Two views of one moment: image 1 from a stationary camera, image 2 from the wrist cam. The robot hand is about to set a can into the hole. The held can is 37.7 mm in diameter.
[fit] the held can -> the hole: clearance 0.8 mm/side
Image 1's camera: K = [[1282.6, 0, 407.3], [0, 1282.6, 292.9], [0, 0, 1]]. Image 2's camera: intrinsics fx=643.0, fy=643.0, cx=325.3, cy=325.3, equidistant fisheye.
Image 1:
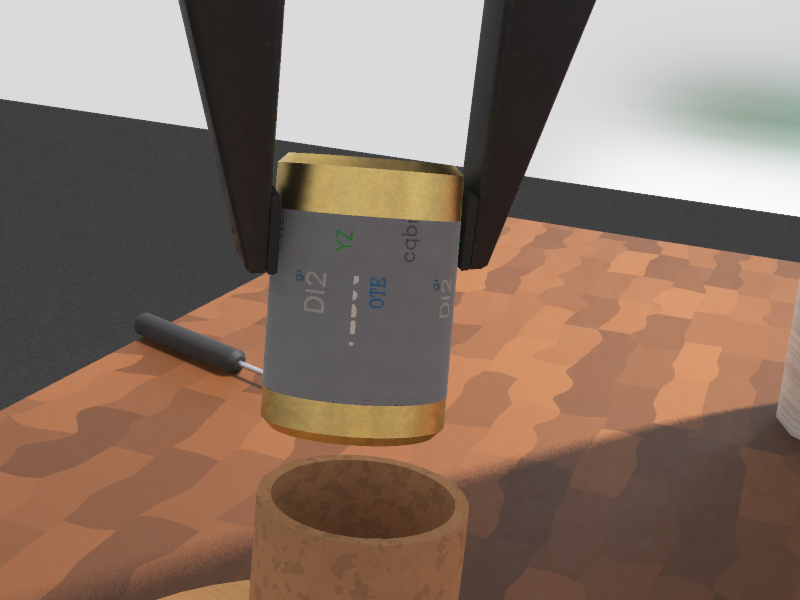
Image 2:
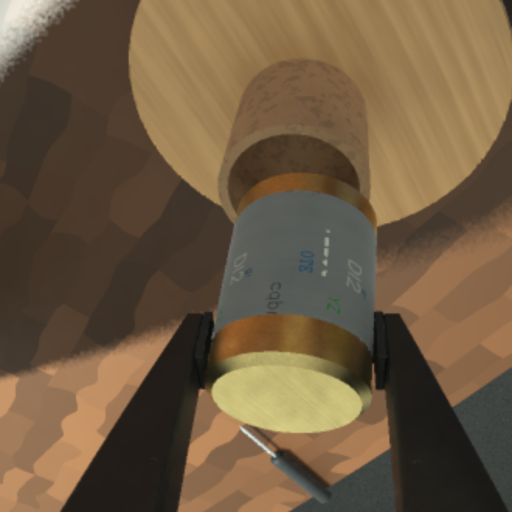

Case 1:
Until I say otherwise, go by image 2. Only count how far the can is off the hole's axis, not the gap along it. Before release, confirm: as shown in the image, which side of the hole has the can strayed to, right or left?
Right
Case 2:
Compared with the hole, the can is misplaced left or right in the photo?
Right
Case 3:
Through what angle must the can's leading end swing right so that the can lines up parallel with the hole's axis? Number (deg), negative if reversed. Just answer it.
-1
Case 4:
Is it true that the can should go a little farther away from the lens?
Yes
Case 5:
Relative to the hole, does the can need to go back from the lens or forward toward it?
Back from the lens, 3.6 mm.
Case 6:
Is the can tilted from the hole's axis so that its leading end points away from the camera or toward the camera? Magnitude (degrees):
10° toward
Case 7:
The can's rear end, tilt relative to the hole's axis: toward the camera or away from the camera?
Away
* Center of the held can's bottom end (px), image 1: (351, 428)
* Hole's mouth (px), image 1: (363, 496)
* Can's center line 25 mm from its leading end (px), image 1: (360, 307)
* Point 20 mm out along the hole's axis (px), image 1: (371, 408)
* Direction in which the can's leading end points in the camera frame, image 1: [-0.08, 0.99, 0.08]
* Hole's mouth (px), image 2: (293, 191)
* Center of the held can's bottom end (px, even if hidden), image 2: (307, 217)
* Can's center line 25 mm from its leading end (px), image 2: (298, 292)
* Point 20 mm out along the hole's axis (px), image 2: (288, 233)
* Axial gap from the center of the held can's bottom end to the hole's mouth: 1.69 cm
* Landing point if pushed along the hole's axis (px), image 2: (310, 183)
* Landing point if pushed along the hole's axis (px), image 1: (344, 503)
